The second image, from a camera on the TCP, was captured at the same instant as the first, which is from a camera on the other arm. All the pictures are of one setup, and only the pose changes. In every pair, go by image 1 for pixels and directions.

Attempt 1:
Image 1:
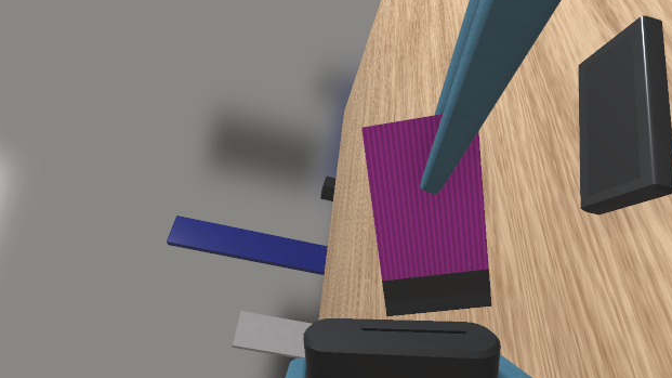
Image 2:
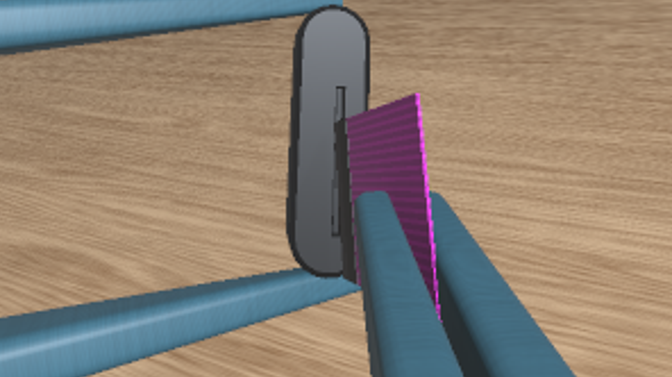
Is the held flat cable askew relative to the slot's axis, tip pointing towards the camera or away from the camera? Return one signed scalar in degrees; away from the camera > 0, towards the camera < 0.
-6

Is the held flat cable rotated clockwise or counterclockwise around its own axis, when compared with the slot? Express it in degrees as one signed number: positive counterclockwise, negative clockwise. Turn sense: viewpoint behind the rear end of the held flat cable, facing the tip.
5

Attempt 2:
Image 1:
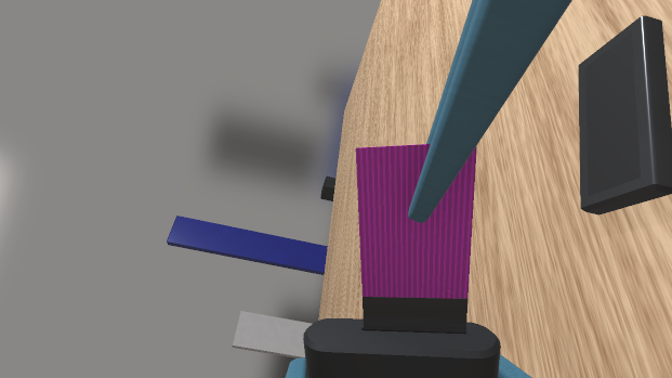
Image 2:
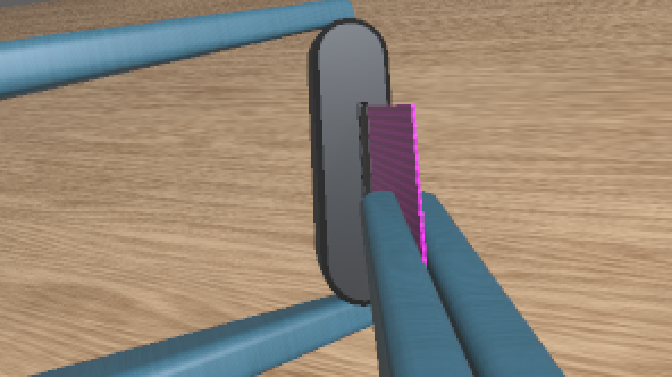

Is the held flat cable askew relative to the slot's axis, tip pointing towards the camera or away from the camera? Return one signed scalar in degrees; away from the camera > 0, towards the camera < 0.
0

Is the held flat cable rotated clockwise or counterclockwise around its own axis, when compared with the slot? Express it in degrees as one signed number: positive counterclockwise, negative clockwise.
0

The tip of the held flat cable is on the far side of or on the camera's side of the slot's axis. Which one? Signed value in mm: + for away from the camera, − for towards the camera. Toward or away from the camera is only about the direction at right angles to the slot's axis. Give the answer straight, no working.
-0.3

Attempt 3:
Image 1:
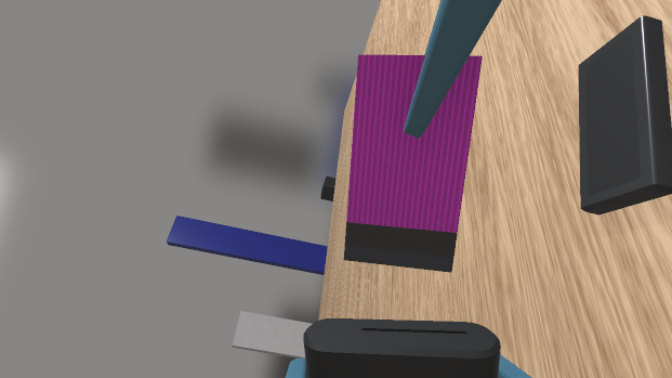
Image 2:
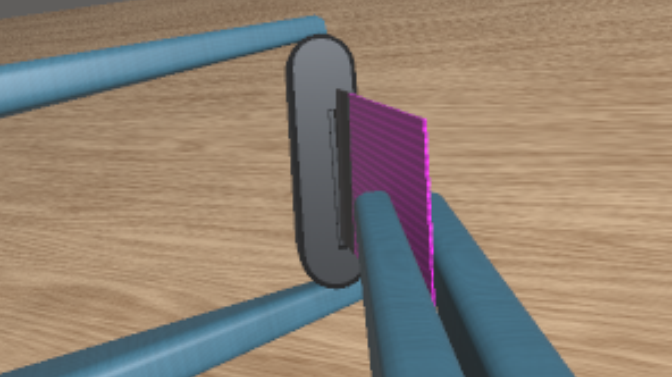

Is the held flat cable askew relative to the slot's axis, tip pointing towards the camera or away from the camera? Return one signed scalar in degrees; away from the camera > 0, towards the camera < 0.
-7

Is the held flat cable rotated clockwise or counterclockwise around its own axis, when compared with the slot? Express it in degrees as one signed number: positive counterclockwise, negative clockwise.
-2

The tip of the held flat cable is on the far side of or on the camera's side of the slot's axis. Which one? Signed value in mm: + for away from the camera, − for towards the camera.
-1.4

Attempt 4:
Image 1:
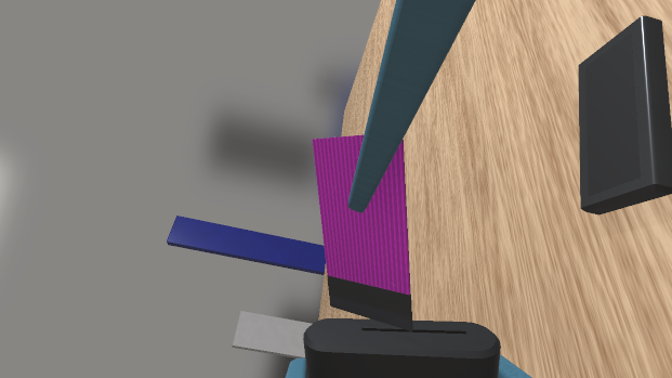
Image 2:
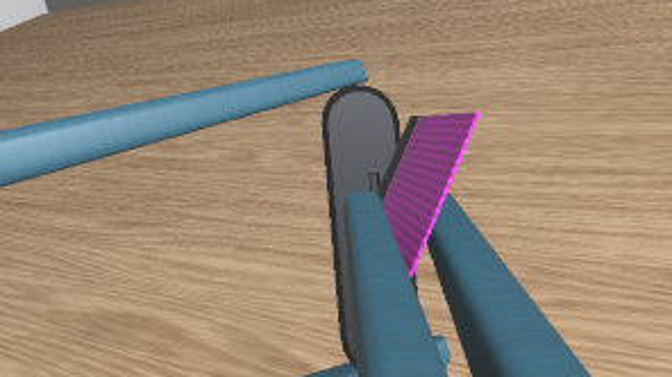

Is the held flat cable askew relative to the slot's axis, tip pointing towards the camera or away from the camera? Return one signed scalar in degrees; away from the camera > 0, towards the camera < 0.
-3

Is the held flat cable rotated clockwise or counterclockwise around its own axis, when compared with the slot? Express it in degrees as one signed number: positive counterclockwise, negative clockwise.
-31

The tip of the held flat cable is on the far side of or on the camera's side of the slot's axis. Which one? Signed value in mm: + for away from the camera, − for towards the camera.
1.3

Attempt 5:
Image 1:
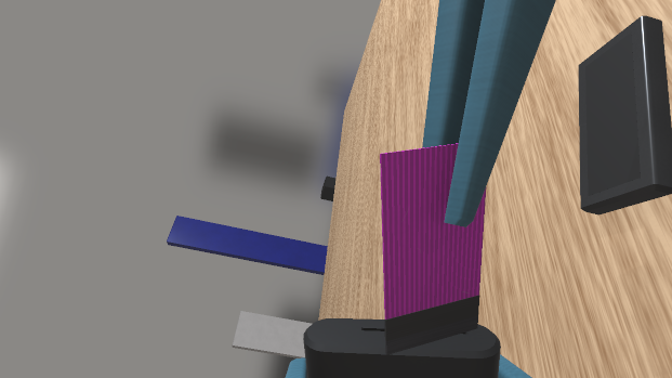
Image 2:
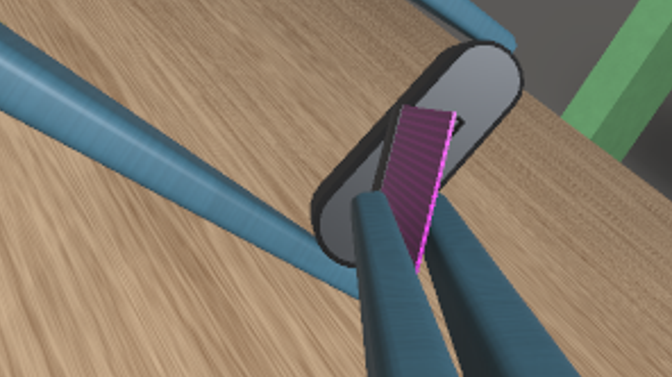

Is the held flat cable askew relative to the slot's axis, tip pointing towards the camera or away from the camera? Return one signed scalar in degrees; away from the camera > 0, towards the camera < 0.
0

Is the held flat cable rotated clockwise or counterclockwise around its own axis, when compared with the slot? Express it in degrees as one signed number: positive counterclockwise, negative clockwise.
27

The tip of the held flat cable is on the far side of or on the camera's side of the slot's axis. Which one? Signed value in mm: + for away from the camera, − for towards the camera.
-4.0

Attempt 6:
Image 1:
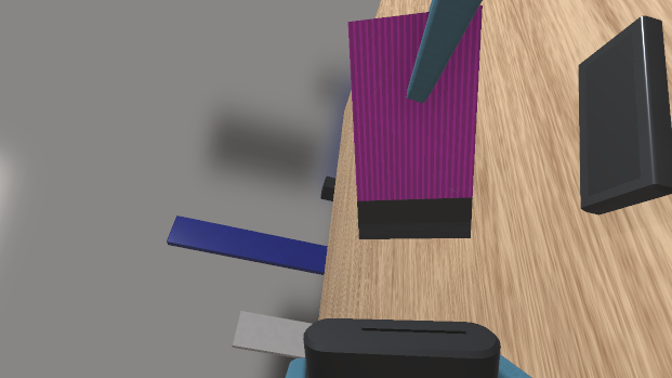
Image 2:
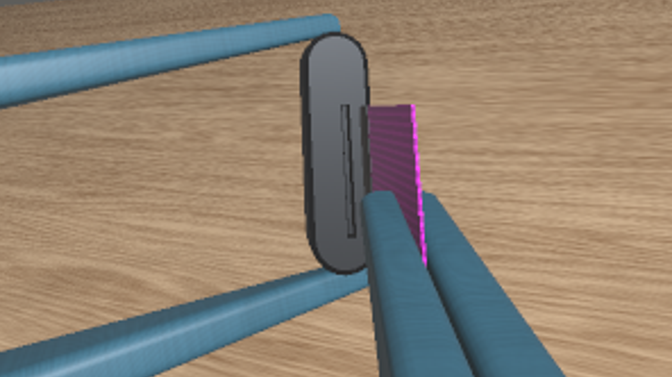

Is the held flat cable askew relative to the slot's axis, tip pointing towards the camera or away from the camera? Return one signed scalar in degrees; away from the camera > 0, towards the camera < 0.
0

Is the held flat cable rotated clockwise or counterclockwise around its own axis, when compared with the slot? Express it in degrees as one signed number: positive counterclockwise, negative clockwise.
0

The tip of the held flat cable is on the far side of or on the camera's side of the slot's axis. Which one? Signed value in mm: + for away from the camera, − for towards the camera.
0.0
